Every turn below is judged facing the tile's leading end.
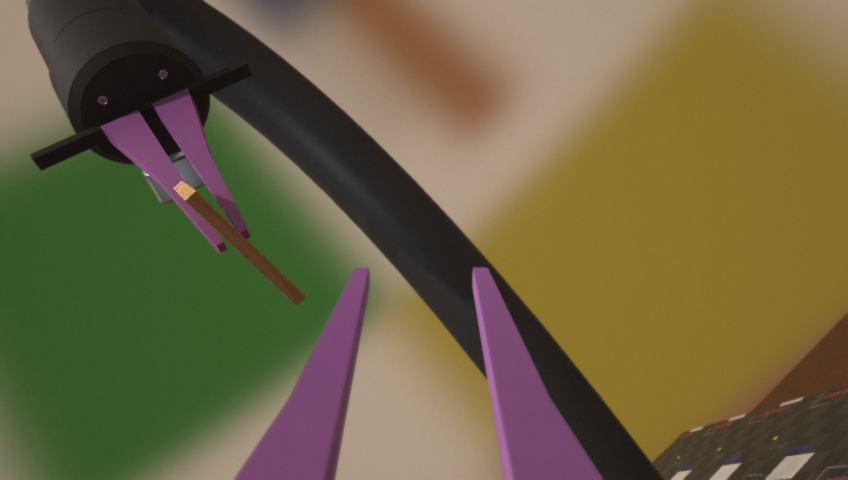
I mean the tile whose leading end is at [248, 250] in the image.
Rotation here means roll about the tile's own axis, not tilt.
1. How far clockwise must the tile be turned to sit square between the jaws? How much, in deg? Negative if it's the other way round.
16

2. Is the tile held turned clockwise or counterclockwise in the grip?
Counterclockwise
